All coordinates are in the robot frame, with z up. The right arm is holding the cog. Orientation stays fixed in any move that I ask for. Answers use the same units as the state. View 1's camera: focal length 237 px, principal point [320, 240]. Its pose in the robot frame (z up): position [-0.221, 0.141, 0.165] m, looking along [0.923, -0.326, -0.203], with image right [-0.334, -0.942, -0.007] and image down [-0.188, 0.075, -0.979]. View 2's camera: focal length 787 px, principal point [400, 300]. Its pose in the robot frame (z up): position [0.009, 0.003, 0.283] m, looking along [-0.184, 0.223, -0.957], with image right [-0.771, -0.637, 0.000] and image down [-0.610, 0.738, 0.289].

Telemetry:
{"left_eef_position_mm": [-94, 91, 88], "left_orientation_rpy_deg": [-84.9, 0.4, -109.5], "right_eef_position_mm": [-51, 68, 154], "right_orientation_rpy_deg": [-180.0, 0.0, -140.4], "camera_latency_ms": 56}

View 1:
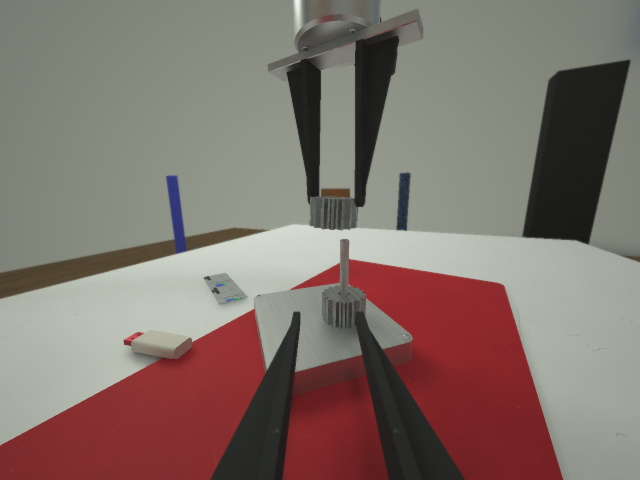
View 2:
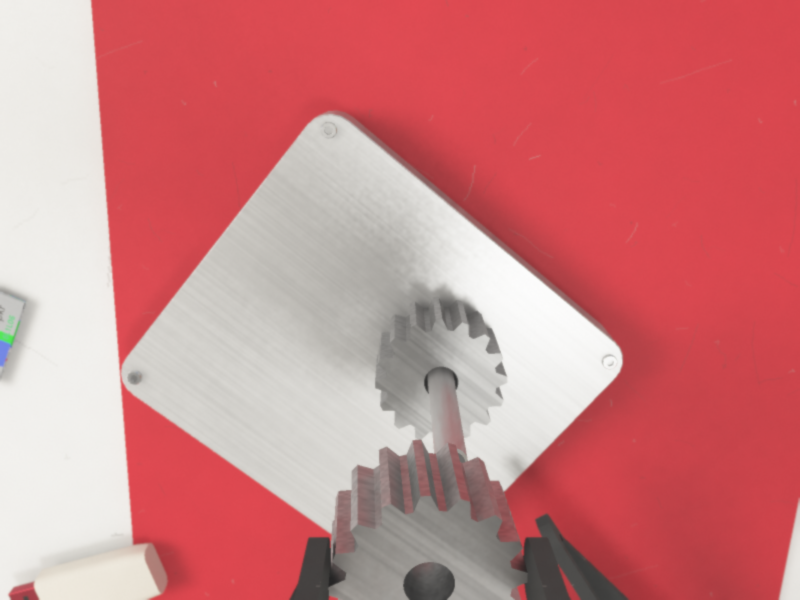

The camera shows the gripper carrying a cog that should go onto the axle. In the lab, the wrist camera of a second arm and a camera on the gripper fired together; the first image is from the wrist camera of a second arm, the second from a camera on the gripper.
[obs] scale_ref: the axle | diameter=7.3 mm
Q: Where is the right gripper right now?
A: [-51, 68, 154]
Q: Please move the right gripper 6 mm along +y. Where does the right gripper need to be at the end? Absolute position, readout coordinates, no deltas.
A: [-51, 74, 154]
